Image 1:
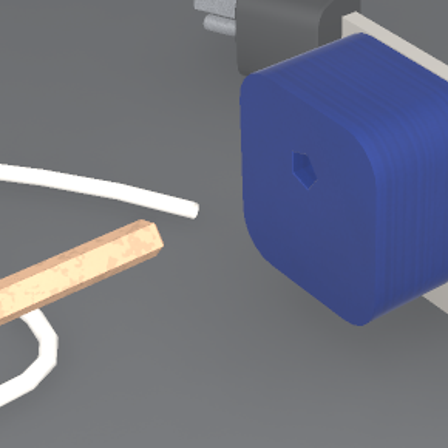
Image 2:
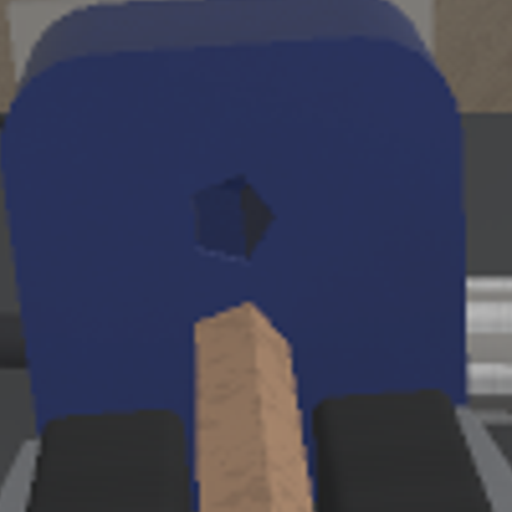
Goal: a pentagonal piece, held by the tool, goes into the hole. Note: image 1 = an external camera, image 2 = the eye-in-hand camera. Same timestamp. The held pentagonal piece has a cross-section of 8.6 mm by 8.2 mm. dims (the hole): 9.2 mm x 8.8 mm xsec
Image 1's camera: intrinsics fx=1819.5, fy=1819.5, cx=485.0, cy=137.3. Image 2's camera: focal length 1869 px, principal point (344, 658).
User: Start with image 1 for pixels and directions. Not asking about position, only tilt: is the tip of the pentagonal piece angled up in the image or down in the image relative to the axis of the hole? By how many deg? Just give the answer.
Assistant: 0°
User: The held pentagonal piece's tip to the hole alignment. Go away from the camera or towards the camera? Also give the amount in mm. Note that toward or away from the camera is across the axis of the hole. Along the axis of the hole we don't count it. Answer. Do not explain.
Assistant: 0 mm
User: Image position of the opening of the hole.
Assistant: (303, 169)
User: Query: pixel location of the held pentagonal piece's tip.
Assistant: (153, 235)
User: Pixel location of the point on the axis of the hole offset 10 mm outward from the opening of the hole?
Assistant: (268, 185)
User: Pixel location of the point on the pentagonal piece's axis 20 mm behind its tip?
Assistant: (72, 271)
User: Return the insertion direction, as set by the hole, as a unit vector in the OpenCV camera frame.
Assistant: [0.73, -0.34, 0.59]
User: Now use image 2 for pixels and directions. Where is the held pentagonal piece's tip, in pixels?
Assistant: (238, 346)
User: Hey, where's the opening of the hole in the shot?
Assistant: (230, 220)
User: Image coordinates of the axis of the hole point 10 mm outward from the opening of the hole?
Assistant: (232, 246)
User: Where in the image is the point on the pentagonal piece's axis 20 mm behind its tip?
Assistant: (244, 429)
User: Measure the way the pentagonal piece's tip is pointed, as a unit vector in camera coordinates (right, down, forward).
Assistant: [-0.08, -0.48, 0.87]
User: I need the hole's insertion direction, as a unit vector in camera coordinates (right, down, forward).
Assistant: [-0.07, -0.48, 0.87]
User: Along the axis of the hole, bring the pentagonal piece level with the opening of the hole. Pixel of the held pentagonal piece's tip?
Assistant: (229, 222)
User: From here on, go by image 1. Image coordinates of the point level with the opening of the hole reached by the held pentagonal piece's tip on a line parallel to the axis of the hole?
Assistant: (303, 170)
